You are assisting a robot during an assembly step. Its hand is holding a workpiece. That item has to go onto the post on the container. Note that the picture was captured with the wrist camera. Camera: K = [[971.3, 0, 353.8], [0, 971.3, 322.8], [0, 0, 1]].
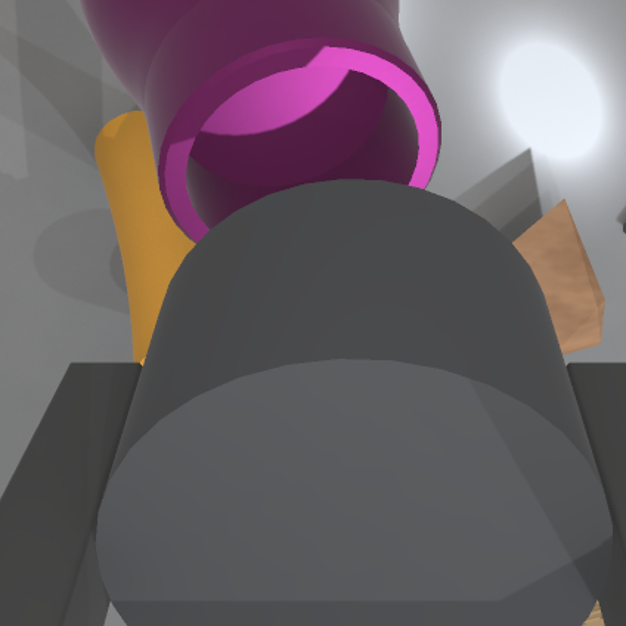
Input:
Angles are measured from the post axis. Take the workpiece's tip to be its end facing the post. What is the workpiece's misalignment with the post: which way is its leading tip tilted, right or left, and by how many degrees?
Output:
Right, 10 degrees
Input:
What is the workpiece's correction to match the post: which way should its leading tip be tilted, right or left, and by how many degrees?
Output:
Left, 10 degrees
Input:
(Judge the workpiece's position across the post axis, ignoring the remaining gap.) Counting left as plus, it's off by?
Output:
2 mm
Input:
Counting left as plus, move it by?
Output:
-2 mm
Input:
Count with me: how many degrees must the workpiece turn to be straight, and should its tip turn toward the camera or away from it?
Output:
19 degrees, toward the camera.
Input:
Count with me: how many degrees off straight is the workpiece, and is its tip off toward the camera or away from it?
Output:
19 degrees, away from the camera.
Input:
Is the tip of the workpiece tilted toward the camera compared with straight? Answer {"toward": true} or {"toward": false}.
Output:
{"toward": false}
